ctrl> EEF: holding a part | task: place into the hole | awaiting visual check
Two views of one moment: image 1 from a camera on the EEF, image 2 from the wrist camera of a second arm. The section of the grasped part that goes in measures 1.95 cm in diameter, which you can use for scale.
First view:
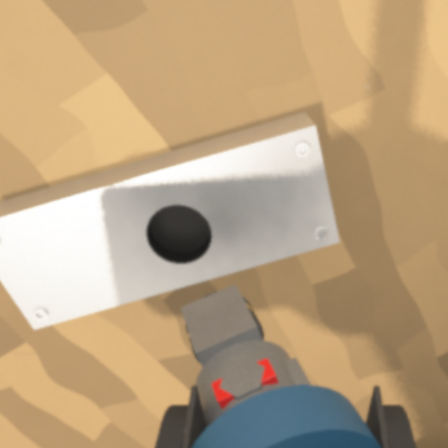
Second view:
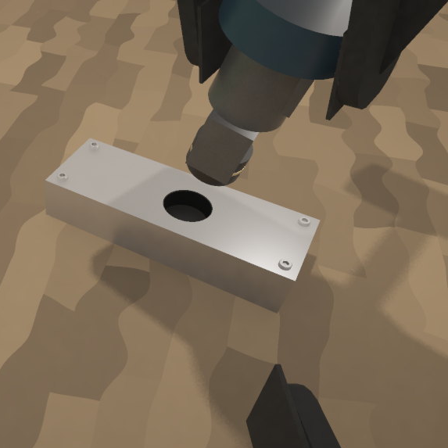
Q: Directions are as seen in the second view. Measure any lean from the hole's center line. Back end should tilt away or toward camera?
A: away
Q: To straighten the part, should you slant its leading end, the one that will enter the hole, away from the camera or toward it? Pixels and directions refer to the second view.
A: toward
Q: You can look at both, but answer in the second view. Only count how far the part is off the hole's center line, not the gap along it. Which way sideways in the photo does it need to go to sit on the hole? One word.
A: left
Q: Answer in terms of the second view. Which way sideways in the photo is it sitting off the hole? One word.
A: right
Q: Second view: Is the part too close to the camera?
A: Yes.
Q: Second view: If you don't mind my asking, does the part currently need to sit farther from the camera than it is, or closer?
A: farther
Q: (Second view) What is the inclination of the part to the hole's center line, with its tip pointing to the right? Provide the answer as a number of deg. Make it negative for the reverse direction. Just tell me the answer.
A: -10
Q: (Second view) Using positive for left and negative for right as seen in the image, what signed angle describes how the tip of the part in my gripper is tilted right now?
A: 10°
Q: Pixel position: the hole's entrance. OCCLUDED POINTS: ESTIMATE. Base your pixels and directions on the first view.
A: (179, 235)
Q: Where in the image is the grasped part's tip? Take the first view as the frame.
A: (219, 319)
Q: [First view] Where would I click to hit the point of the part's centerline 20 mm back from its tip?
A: (237, 363)
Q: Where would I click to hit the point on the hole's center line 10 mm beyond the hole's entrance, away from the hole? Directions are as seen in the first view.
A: (177, 249)
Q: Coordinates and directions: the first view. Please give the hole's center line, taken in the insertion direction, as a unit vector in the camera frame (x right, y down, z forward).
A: [-0.12, -0.54, 0.83]
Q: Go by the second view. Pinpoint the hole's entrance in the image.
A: (187, 205)
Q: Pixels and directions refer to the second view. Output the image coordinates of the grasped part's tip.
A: (211, 166)
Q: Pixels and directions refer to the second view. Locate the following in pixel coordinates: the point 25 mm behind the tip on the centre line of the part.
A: (243, 108)
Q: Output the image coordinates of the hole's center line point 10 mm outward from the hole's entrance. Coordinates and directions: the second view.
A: (192, 186)
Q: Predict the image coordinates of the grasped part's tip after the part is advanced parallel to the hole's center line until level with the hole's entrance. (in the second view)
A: (192, 232)
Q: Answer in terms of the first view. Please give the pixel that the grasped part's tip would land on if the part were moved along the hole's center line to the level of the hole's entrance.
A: (218, 266)
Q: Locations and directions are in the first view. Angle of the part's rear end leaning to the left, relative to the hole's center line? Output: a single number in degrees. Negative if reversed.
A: -13
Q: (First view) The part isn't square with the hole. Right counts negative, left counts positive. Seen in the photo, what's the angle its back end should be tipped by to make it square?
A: 13°
